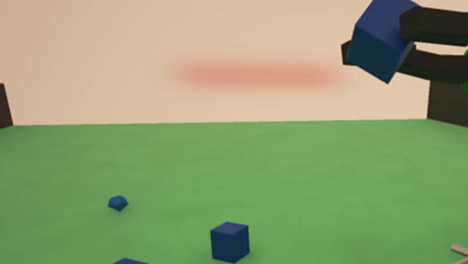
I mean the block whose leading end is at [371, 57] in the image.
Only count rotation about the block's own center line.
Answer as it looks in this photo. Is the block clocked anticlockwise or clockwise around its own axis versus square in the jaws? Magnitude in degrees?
32° anticlockwise
